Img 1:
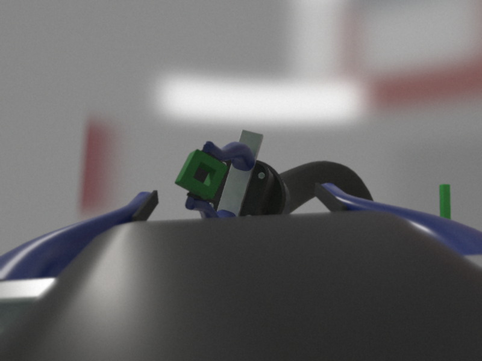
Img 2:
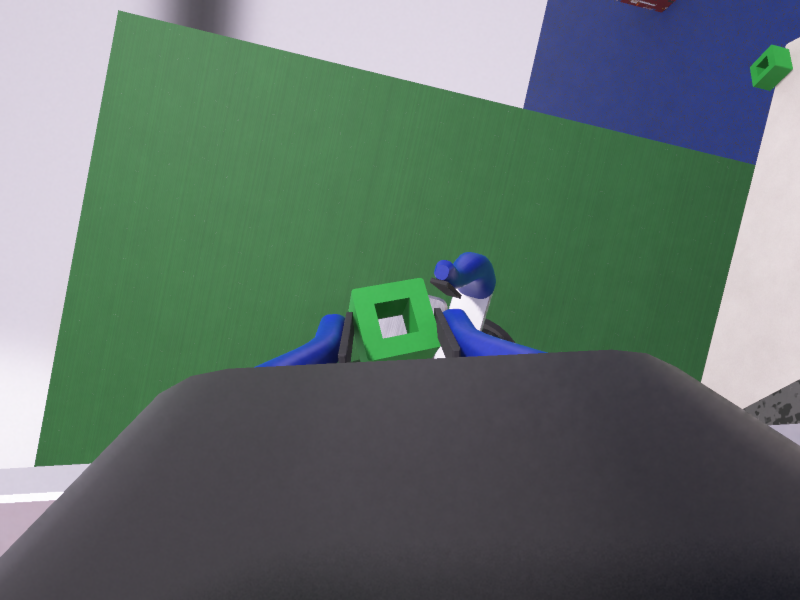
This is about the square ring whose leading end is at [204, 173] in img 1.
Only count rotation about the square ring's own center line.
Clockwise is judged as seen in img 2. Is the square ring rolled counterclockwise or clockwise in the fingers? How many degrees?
11° counterclockwise
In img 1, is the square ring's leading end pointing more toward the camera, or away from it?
toward
